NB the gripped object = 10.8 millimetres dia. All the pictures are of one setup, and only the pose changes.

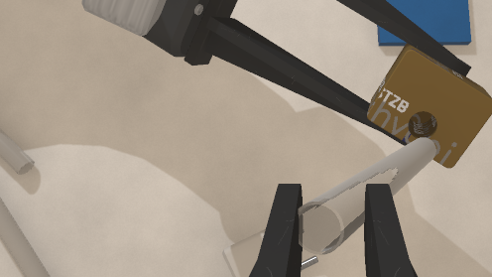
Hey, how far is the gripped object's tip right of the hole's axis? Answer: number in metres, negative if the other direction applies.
0.0005
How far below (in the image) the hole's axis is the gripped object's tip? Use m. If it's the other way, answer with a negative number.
0.0094
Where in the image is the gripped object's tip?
[423, 150]
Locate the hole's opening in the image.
[422, 125]
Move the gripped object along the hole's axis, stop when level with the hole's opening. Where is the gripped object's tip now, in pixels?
[422, 147]
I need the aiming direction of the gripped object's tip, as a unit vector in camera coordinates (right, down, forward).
[0.32, -0.18, 0.93]
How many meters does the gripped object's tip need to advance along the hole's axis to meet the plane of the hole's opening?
Can't tell exactly when looking along the axis: probably 0.0000 to 0.0130 m. A look from the side would help.

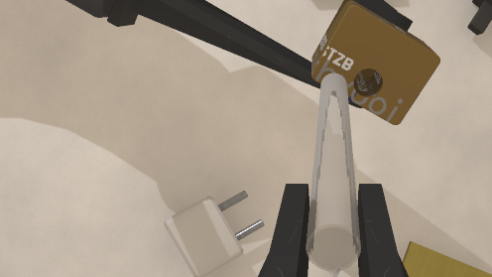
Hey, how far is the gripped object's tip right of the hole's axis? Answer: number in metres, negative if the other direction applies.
-0.0141
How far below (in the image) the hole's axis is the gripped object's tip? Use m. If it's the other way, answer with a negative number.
0.0011
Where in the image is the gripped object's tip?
[333, 86]
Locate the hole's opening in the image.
[368, 83]
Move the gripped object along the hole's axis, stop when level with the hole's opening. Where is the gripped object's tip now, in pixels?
[333, 85]
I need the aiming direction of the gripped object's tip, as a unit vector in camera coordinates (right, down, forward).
[0.01, -0.41, 0.91]
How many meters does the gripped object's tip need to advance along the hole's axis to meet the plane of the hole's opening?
Can't tell exactly when looking along the axis: probably 0.0000 to 0.0080 m. A look from the side would help.

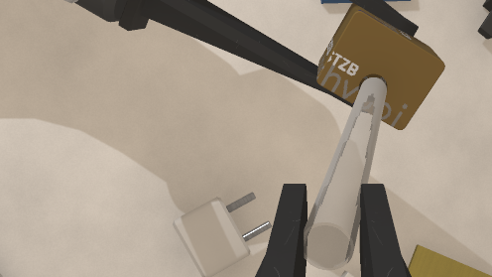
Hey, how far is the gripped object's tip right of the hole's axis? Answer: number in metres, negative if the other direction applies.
0.0000
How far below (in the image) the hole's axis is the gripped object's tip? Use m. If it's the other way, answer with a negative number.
0.0001
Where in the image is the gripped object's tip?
[373, 90]
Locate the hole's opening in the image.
[373, 88]
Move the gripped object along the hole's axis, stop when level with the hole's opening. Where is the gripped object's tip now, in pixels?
[373, 88]
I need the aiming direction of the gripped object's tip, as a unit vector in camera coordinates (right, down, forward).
[0.15, -0.40, 0.91]
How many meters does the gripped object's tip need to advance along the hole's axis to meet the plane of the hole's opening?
Can't tell exactly when looking along the axis: probably 0.0000 to 0.0110 m. A look from the side would help.

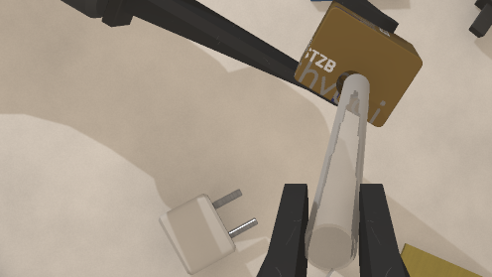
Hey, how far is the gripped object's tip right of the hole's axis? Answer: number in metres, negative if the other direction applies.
0.0024
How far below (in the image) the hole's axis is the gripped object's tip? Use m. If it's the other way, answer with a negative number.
0.0002
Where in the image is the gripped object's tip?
[356, 87]
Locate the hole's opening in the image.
[350, 85]
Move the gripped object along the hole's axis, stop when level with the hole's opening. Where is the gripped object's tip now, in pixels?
[356, 85]
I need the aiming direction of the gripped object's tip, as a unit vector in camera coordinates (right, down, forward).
[0.09, -0.41, 0.91]
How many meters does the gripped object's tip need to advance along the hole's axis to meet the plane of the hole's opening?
Can't tell exactly when looking along the axis: probably 0.0000 to 0.0100 m. A look from the side would help.

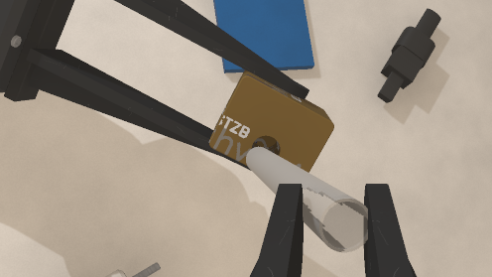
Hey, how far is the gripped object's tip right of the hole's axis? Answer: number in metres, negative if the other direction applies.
-0.0031
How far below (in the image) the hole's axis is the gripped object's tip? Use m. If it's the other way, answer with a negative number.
0.0039
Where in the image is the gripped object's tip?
[258, 159]
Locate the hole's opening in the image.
[265, 149]
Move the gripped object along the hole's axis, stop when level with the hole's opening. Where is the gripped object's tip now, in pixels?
[258, 158]
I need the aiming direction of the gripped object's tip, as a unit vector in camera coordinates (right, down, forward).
[-0.25, -0.15, 0.96]
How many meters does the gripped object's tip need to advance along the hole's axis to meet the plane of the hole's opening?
Can't tell exactly when looking along the axis: probably 0.0000 to 0.0090 m. A look from the side would help.

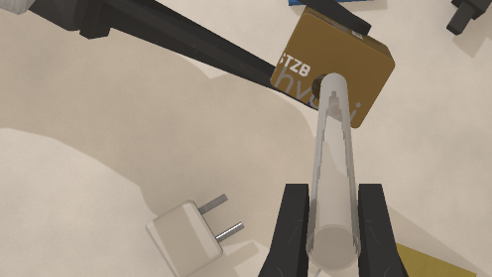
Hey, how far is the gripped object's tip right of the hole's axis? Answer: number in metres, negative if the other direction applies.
0.0034
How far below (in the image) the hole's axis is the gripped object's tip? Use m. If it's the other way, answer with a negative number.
-0.0023
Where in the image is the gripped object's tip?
[333, 86]
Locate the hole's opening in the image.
[325, 88]
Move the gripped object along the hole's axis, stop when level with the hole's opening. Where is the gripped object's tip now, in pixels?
[333, 82]
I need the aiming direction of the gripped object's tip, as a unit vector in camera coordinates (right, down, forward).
[0.01, -0.41, 0.91]
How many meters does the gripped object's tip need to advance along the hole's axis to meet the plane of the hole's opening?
Can't tell exactly when looking along the axis: probably 0.0000 to 0.0130 m. A look from the side would help.

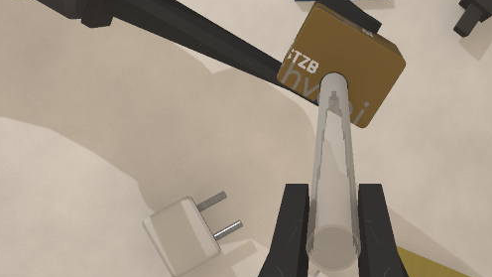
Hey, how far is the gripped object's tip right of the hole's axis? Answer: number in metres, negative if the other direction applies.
0.0000
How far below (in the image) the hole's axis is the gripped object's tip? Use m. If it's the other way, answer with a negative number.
0.0000
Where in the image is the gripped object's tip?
[333, 86]
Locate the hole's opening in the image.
[333, 86]
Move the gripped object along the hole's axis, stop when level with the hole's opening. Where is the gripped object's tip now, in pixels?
[333, 86]
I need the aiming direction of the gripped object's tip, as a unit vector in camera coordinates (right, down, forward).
[0.01, -0.41, 0.91]
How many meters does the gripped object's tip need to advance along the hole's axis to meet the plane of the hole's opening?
Can't tell exactly when looking along the axis: probably 0.0000 to 0.0080 m. A look from the side would help.

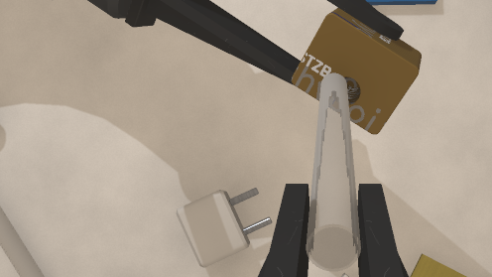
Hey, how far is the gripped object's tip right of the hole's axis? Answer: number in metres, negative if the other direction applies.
-0.0049
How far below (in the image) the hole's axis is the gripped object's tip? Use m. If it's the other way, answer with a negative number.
-0.0022
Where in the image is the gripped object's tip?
[333, 86]
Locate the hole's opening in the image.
[346, 91]
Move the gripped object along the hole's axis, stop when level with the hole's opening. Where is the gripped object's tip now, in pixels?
[334, 85]
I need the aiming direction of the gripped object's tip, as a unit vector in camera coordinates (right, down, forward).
[0.01, -0.41, 0.91]
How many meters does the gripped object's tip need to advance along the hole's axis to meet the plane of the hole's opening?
0.0015 m
